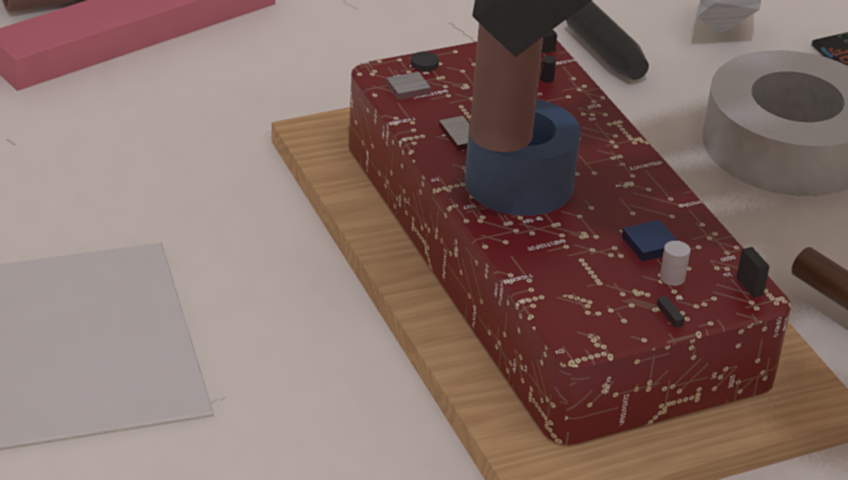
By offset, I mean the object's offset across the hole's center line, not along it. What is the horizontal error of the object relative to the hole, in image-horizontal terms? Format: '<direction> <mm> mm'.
left 5.2 mm

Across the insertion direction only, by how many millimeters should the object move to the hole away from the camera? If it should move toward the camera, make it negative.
+14.9 mm
